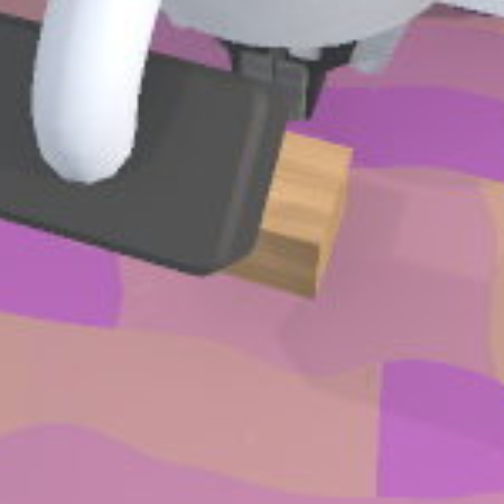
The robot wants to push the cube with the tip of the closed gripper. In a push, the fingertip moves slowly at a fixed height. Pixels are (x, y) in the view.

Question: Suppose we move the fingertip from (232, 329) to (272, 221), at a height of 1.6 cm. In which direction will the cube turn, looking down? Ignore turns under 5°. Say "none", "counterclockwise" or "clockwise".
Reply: none

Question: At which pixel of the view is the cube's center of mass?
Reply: (278, 210)
